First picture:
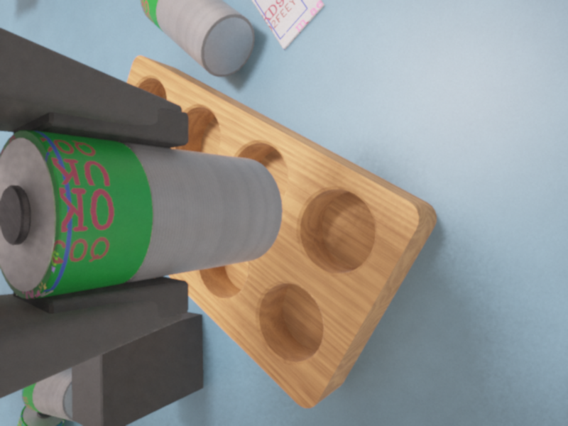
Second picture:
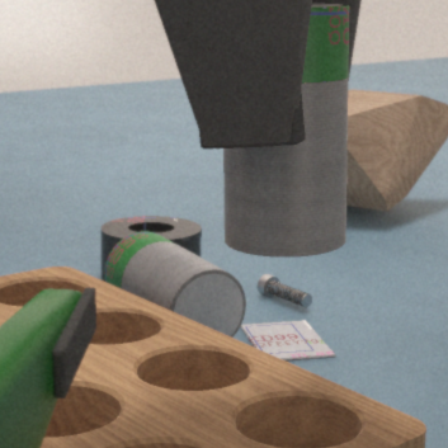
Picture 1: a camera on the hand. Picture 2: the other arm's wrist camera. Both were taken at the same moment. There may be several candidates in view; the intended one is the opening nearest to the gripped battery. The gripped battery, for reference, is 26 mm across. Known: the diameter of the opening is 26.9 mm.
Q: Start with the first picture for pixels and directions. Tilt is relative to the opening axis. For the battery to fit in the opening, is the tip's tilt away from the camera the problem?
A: No
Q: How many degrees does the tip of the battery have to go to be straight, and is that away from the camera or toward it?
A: 1.7°, away from the camera
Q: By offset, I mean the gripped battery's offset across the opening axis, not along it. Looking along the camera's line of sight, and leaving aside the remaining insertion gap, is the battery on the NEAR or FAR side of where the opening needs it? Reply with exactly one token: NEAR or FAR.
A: FAR
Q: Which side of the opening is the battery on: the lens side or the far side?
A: the far side
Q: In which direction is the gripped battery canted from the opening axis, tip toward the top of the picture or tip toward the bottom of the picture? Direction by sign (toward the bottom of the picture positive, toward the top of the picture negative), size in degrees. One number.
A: -0.9
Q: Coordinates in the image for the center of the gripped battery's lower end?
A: (242, 209)
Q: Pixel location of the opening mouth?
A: (334, 231)
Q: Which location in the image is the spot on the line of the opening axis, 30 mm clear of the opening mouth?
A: (278, 236)
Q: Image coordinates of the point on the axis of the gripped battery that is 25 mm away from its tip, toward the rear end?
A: (158, 211)
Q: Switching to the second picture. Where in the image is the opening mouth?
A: (298, 417)
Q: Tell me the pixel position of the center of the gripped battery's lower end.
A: (285, 241)
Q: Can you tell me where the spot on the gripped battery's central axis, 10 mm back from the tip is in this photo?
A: (285, 195)
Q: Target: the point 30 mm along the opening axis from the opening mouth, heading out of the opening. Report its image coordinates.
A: (304, 282)
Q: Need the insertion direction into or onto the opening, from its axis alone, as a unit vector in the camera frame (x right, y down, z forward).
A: [-0.04, 0.98, 0.20]
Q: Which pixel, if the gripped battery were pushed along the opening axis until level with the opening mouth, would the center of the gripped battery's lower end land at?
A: (279, 400)
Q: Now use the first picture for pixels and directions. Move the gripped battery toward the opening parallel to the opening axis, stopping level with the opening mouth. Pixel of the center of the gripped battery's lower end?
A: (316, 210)
